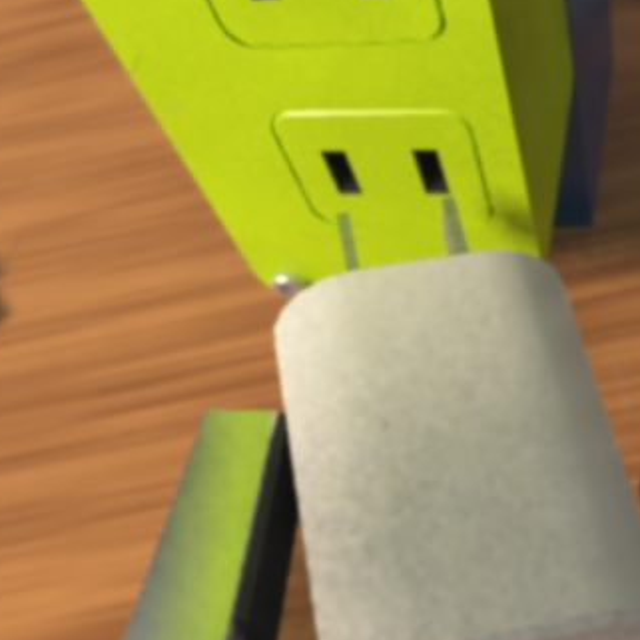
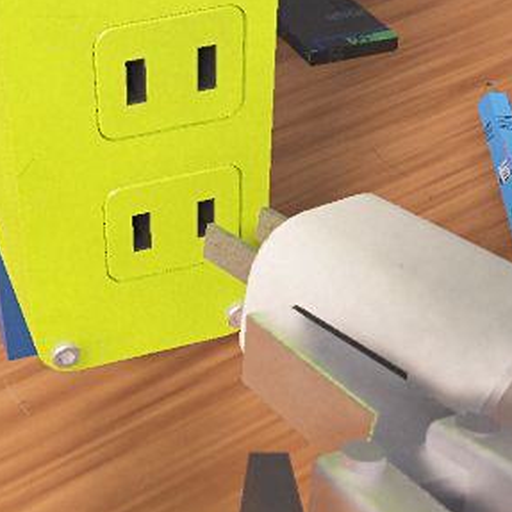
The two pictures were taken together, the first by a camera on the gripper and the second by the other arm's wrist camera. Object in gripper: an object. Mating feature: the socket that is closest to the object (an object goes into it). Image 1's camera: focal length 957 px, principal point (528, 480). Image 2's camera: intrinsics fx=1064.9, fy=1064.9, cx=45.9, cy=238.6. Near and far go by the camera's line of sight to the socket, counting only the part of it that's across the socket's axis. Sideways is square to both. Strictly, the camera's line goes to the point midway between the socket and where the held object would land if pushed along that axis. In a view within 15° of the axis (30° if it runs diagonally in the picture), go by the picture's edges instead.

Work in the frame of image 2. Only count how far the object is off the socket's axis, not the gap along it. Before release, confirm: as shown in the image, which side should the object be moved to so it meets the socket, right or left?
Left
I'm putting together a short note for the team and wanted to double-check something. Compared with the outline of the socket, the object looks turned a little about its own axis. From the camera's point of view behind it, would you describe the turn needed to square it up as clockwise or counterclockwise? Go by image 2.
Counterclockwise
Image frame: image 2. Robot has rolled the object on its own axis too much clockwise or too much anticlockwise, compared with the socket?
clockwise
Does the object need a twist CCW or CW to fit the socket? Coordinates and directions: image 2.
It needs a 10° twist CCW.
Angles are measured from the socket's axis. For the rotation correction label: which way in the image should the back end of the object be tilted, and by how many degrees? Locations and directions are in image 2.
Left, 19°
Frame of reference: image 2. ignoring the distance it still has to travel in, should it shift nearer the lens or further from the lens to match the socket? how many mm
further from the lens, 3 mm
